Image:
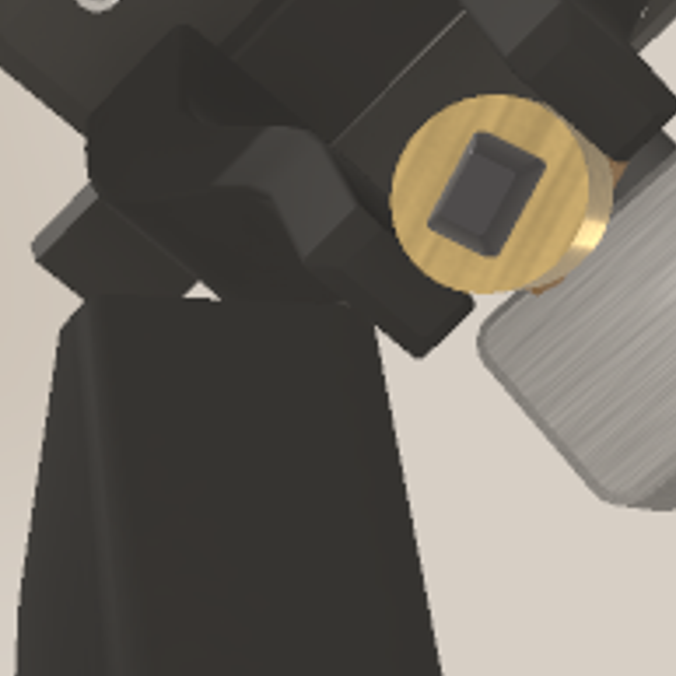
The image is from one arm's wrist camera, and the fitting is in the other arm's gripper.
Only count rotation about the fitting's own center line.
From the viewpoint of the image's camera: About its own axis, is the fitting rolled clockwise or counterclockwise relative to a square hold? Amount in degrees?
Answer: 18 degrees counterclockwise
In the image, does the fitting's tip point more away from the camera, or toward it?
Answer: Toward
